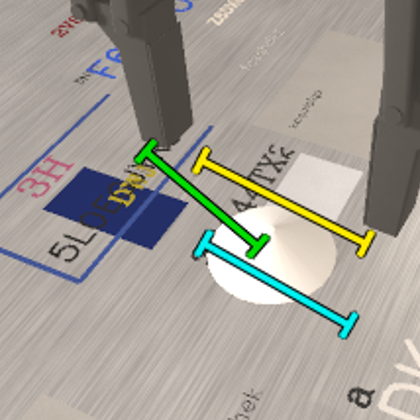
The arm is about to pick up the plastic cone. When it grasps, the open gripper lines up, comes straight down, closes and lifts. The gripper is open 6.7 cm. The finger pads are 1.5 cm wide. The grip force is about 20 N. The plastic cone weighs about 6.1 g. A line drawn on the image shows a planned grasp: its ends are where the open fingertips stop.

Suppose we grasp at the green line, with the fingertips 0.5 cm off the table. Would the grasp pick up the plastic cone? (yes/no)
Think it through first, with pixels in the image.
Open fingertips: (145, 151) and (258, 246)
Way in: a finger hits the plastic cone at (268, 228).
Answer: no
